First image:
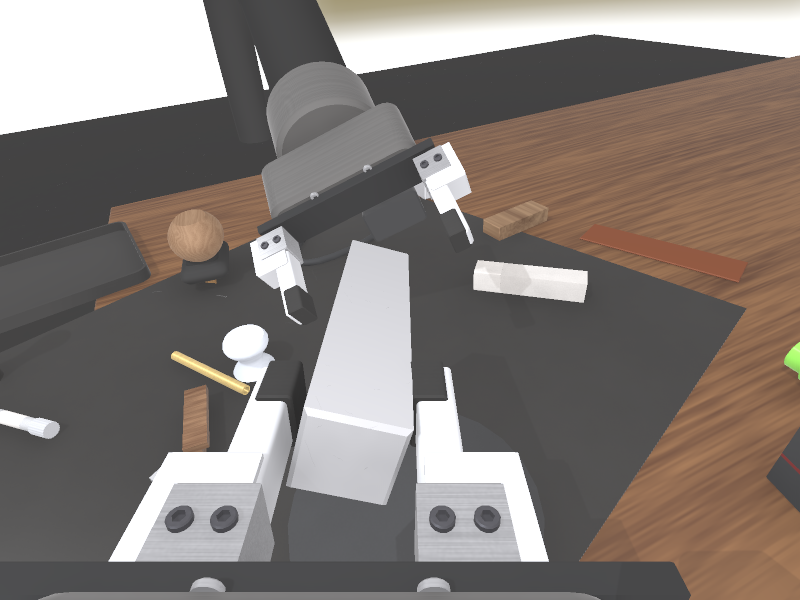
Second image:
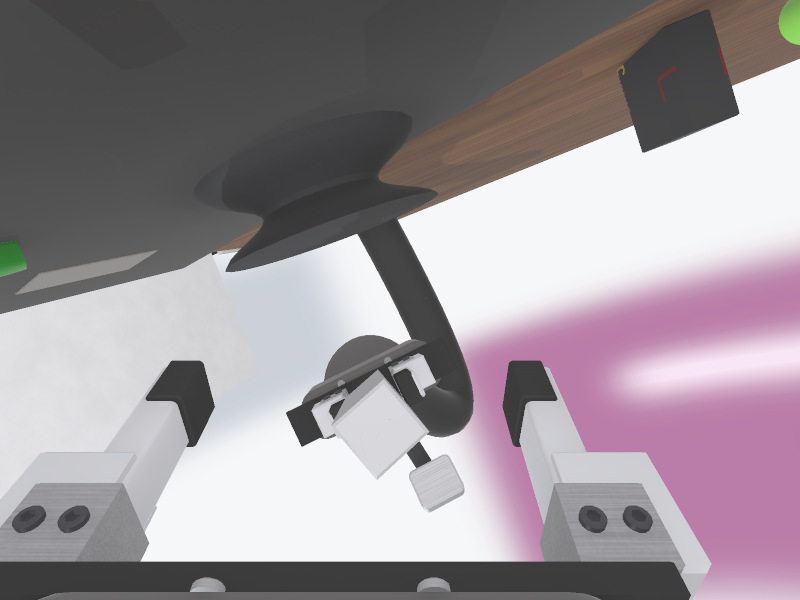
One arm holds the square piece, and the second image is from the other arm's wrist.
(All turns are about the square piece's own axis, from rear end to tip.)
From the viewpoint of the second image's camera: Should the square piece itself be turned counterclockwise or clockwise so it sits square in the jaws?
Clockwise
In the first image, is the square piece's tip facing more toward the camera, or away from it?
Away
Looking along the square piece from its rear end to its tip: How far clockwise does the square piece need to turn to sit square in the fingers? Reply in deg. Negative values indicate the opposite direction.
-15.2
